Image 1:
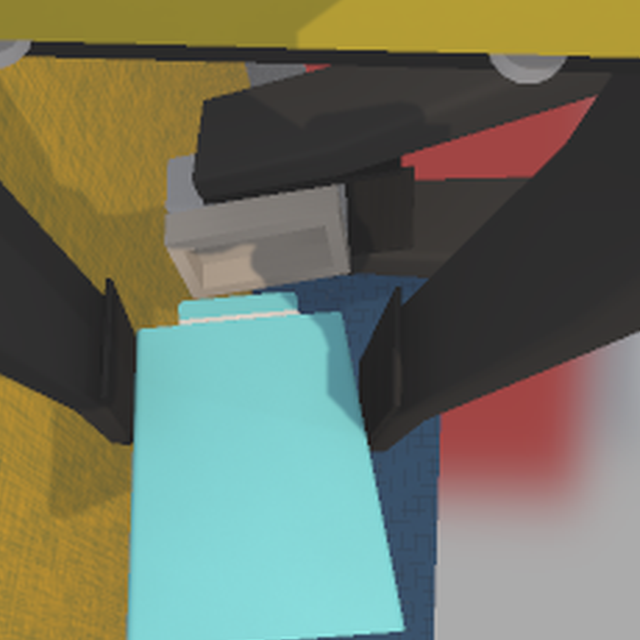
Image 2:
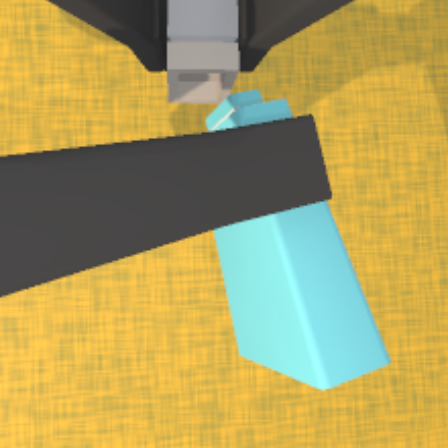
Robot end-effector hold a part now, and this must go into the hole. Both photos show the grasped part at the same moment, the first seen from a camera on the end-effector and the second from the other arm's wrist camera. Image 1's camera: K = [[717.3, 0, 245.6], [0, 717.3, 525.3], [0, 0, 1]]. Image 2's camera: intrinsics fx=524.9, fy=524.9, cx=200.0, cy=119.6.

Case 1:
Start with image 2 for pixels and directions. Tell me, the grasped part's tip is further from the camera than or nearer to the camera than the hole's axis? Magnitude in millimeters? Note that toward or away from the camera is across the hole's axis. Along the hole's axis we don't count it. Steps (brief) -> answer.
Image 2: tip at [230, 104], hole at [199, 88]
Image 1: tip at [237, 303], hole at [259, 259]
Let g be the gap along the axis, d the offset away from image 2's camera, and s the offset to the right in image 2
s ≈ 9.0 mm
In image 2 it looks 5.1 mm out along the axis: 0.96 g + 0.27 d - 0.01 s = 5.1
In image 1 it looks -5.1 mm across the axis (right is positive): -0.95 d + 0.31 s = -5.1
Solving: g = 3.1 mm, d = 8.3 mm
Answer: 8.3 mm further

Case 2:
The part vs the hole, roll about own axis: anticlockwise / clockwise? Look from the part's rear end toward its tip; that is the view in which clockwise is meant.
clockwise

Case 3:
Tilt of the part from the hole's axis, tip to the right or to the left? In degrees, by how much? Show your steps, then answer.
Tip at [230, 104]
50 mm back along its center line: [277, 267]
If it were straight, that would be at [233, 273]
The difference has a component of 44.5 px to the right
At about 3.49 px/mm, that's 44.5 / 3.49 = 12.8 mm
Its rear end leans asin(12.8 / 50) = 15° that way, so its tip points to the left
Answer: 15 degrees left
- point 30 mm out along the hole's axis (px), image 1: [261, 384]
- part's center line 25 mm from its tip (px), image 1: [246, 412]
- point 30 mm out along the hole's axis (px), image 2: [200, 191]
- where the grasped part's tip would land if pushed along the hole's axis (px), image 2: [230, 95]
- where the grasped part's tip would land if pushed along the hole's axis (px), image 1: [237, 292]

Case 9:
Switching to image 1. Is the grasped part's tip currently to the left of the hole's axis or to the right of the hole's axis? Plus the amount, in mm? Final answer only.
4.9 mm left

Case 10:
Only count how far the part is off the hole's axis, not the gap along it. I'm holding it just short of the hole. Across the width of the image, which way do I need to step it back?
To the right.
